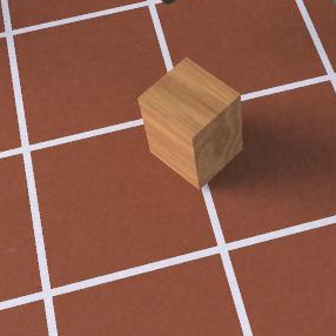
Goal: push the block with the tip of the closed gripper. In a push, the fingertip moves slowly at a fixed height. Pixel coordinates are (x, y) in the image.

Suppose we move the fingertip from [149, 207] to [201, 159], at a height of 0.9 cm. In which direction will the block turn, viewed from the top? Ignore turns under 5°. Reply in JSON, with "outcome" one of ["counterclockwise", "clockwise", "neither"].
{"outcome": "counterclockwise"}
